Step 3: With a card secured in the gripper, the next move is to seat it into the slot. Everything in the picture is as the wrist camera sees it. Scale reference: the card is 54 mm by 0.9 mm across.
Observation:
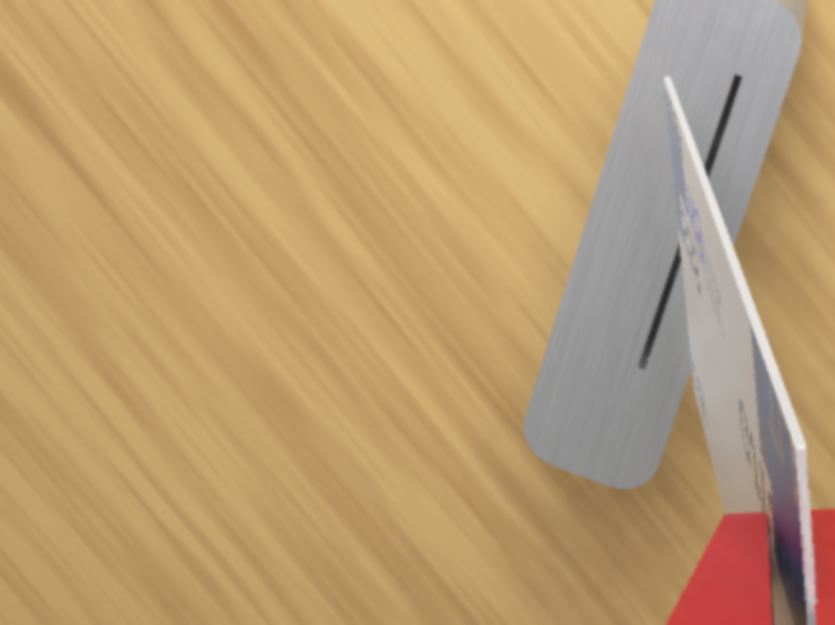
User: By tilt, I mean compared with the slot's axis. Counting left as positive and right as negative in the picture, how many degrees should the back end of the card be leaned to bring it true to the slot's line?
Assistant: 16°

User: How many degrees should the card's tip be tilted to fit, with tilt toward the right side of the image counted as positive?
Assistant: 16°

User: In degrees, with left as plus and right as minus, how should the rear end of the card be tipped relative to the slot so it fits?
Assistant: +16°

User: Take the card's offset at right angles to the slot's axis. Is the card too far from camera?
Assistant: No

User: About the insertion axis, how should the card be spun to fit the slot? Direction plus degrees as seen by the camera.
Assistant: CW 22°

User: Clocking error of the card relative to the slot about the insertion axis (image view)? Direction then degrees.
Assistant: CCW 22 deg
